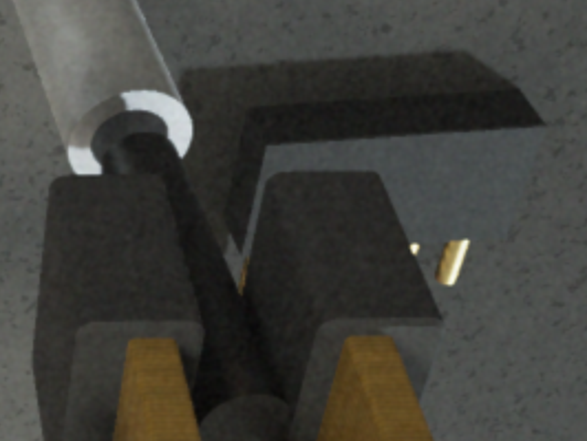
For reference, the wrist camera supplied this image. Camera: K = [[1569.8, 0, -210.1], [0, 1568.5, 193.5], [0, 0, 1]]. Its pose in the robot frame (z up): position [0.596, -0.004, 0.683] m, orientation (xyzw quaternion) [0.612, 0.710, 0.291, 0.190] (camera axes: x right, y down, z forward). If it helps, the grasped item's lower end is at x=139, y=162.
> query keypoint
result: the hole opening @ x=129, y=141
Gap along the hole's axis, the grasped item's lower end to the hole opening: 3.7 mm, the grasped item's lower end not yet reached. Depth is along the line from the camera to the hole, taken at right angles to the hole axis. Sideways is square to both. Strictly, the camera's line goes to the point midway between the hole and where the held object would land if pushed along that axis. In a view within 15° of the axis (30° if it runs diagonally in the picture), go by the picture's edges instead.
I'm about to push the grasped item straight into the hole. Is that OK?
Yes. It's lined up and straight, so push it straight in.

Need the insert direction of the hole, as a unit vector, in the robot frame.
[0.00, 0.00, -1.00]

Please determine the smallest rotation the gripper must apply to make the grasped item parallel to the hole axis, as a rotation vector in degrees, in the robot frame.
[0, 0, 0]

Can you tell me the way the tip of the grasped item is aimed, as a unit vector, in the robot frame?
[0.00, 0.00, -1.00]

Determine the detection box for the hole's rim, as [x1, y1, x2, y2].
[90, 109, 169, 171]

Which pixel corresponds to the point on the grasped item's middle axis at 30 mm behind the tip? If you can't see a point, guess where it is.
x=223, y=372

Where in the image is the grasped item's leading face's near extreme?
x=128, y=135

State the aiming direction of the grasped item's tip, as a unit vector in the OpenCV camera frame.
[-0.08, -0.65, 0.76]

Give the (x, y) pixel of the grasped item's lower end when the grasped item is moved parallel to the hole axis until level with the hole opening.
x=130, y=141

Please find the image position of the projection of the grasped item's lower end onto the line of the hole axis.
x=138, y=162
